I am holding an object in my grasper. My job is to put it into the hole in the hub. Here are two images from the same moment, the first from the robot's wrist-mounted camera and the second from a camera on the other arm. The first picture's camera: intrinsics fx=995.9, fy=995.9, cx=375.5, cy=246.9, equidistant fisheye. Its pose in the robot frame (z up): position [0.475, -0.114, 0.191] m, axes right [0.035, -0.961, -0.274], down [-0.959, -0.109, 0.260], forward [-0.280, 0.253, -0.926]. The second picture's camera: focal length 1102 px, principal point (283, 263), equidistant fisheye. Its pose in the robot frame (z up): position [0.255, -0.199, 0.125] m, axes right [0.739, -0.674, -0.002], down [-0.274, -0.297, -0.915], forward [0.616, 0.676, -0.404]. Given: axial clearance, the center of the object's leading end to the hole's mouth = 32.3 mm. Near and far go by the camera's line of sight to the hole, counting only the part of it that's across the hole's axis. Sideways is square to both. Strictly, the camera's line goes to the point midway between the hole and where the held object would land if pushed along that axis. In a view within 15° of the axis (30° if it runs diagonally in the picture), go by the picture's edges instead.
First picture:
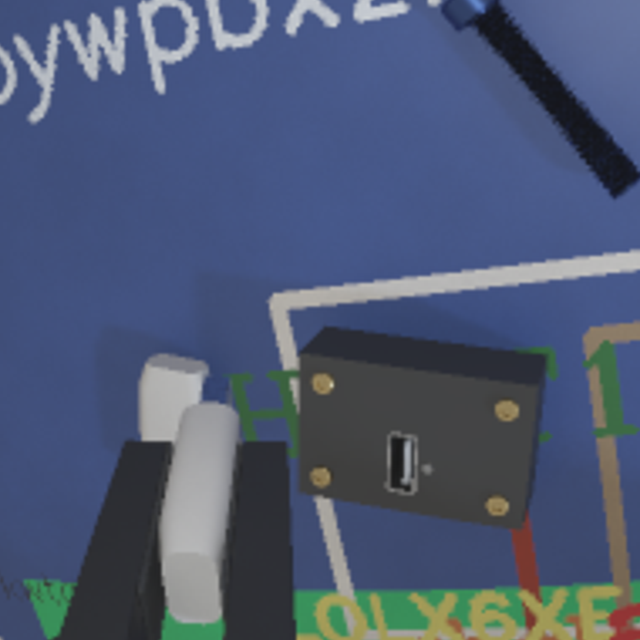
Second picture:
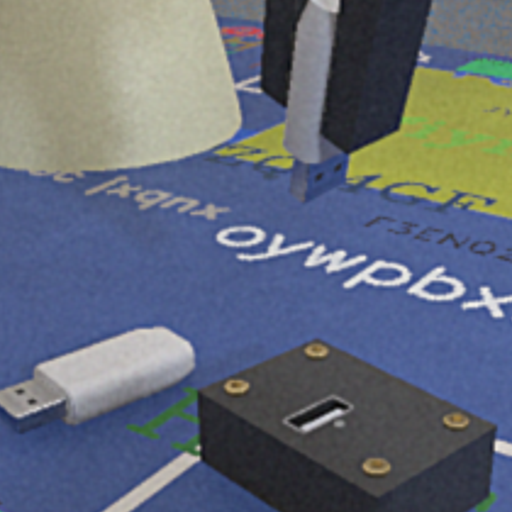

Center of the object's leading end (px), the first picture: (219, 404)
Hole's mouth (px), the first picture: (402, 463)
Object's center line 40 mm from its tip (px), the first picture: (195, 563)
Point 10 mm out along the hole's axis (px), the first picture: (389, 487)
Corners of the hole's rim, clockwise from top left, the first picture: (391, 434), (415, 438), (412, 492), (388, 488)
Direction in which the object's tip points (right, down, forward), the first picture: [-0.05, -0.43, 0.90]
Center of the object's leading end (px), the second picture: (317, 188)
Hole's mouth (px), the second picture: (318, 414)
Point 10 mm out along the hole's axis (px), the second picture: (319, 367)
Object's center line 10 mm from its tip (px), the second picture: (323, 149)
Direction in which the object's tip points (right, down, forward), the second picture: [-0.10, 0.72, 0.69]
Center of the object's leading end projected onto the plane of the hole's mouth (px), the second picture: (316, 329)
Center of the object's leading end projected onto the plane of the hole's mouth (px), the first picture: (285, 340)
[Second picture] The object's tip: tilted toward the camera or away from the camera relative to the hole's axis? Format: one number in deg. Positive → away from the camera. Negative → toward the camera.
20
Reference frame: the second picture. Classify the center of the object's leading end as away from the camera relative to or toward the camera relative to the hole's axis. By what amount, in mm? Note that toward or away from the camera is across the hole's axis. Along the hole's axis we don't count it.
Away, 34 mm
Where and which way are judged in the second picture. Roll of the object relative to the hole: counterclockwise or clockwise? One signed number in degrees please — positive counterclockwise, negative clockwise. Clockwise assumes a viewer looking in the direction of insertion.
0
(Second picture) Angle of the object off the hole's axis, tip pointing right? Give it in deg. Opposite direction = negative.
-6
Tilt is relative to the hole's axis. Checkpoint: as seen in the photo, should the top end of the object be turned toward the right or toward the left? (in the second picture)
left
